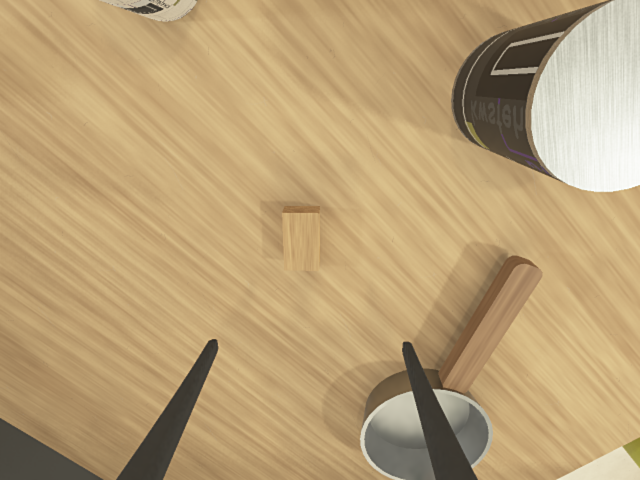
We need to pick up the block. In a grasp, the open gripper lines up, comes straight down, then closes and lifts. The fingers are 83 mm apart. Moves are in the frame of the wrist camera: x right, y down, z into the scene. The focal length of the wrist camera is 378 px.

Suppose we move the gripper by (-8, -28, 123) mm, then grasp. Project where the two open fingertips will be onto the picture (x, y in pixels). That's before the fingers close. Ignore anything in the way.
(250, 264) and (357, 265)

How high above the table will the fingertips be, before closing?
9 mm

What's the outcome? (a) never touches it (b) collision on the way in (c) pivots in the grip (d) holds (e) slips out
d
